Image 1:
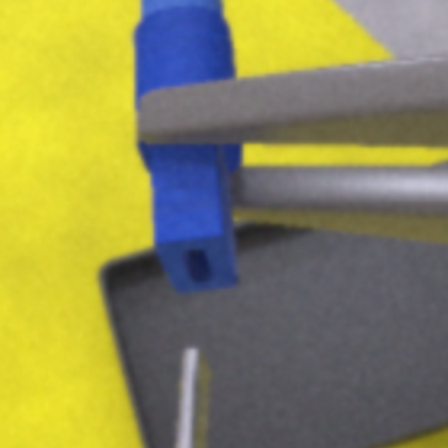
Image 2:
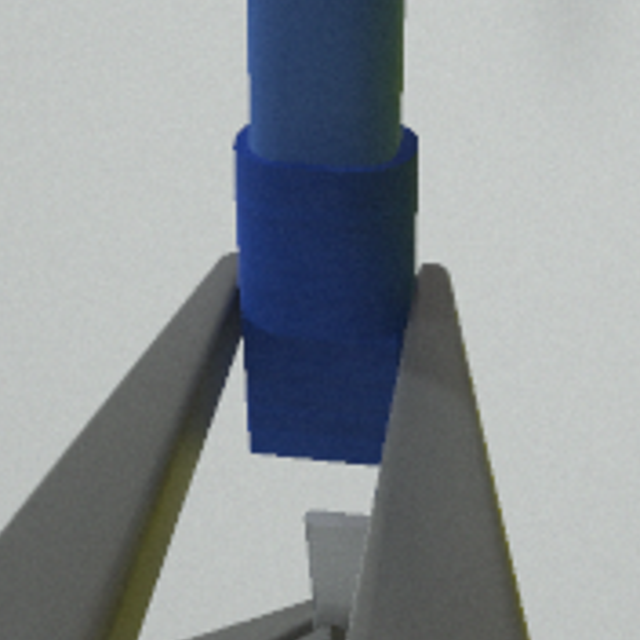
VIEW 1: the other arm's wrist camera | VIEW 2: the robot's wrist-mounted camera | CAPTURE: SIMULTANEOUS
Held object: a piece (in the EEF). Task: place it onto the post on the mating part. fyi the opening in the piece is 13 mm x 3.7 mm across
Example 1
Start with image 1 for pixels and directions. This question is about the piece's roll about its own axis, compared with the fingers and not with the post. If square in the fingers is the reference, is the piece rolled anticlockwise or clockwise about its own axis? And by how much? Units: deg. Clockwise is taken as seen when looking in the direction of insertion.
0°

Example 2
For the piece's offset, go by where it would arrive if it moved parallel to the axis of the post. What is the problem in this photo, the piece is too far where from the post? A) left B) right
A

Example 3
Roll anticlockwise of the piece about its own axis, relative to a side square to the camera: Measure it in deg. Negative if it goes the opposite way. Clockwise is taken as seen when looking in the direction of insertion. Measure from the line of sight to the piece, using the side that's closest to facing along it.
-7

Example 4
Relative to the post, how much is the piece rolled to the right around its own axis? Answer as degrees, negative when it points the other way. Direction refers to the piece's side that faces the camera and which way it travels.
0

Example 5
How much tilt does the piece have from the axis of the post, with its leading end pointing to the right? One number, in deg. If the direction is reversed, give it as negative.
8

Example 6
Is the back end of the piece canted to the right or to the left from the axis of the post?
Left

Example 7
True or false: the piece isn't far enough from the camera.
True

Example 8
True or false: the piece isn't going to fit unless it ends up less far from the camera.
False

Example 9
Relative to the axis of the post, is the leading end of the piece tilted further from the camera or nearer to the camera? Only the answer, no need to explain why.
Nearer
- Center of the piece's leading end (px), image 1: (198, 266)
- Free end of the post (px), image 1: (197, 362)
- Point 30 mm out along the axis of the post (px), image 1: (212, 187)
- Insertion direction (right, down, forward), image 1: [-0.03, 0.94, -0.35]
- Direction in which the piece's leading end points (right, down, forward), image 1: [0.12, 0.93, -0.36]
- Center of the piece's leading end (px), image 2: (330, 438)
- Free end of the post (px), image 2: (346, 520)
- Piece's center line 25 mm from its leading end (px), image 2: (327, 274)
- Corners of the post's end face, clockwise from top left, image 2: (306, 508), (389, 517), (387, 531), (303, 523)
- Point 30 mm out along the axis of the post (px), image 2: (336, 359)
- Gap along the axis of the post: 15.1 mm
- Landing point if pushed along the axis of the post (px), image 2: (335, 514)
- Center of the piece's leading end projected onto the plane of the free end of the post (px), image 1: (190, 358)

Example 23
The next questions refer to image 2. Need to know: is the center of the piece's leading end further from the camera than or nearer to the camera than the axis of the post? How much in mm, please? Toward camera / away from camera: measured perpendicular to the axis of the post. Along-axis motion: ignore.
1.2 mm further
